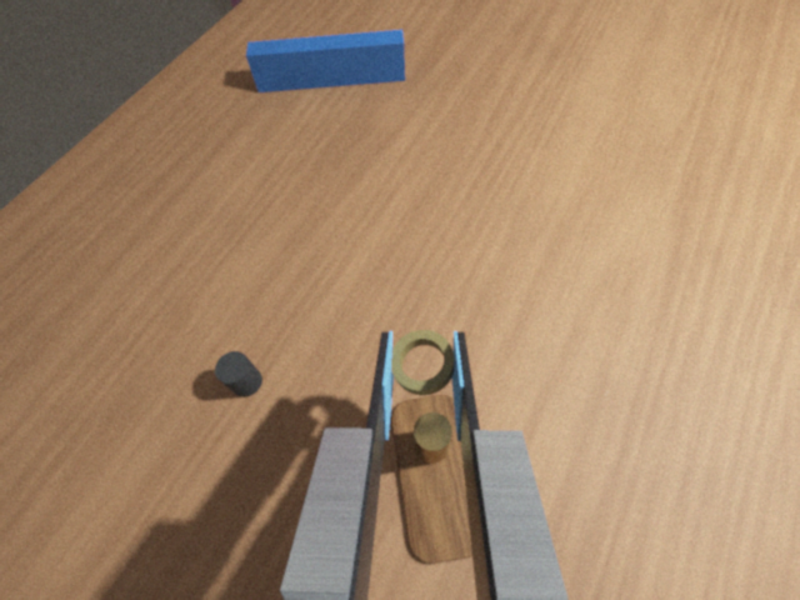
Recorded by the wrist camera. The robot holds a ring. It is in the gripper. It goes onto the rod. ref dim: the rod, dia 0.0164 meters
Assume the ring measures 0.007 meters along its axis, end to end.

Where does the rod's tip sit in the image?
[432, 431]

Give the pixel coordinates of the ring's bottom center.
[423, 365]

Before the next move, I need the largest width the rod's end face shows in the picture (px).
39 px

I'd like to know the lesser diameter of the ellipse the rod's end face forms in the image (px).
38 px

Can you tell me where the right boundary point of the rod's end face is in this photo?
[452, 432]

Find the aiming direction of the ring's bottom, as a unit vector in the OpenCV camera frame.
[0.17, 0.45, 0.88]

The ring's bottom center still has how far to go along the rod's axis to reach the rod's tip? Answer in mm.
Can't tell exactly from nearly end-on: roughly 12 to 33 mm. A side view would help.

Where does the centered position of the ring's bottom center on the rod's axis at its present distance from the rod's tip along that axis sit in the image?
[434, 413]

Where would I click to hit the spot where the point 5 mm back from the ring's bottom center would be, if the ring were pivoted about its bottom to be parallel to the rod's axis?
[423, 360]

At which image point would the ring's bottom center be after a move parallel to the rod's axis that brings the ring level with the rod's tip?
[423, 388]

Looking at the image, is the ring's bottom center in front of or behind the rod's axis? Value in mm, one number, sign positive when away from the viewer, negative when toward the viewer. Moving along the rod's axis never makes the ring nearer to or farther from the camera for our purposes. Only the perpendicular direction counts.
18.7

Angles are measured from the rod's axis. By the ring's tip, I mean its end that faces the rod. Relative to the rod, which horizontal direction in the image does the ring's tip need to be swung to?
Left

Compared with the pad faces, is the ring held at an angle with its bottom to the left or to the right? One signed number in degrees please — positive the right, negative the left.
7
